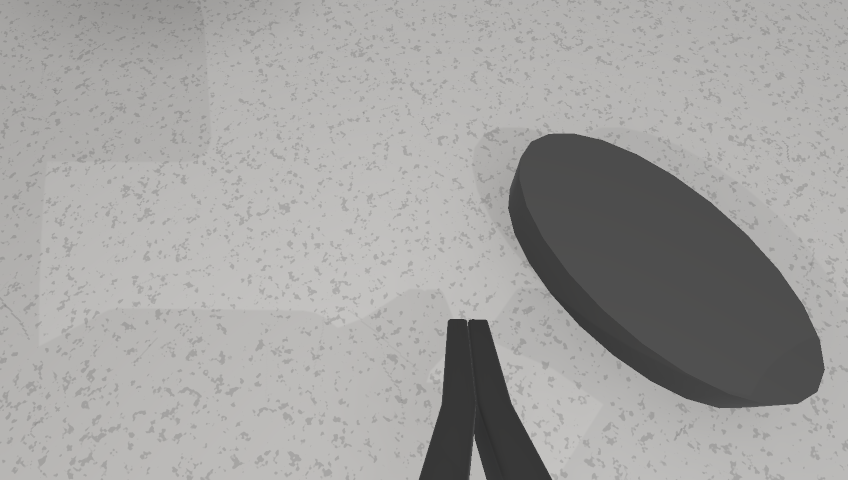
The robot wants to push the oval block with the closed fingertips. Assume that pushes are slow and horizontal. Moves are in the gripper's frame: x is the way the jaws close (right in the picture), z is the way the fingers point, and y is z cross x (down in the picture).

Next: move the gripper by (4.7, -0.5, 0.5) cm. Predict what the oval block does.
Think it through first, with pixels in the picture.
The push goes from (466, 338) to (649, 312).
In the picture, it goes mostly right.
The center of mass is at (643, 265). Projected to the push's height, it's at (649, 260).
The push's line passes below the center of mass.
Pushing right, below the center of mass, turns it counterclockwise.
Answer: It slides, and turns counterclockwise by about 20° (seen from above).

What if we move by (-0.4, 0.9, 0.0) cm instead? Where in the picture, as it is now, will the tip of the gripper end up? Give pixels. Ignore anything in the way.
(449, 365)
